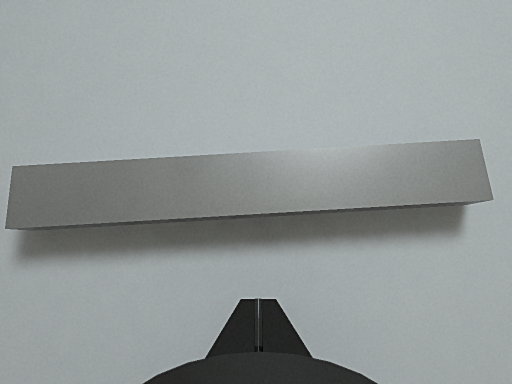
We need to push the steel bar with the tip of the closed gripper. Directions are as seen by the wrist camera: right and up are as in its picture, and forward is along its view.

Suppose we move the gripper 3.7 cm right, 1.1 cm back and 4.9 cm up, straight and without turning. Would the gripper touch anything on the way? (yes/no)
no

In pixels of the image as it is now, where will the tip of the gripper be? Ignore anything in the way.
(356, 186)

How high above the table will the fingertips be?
2.7 cm
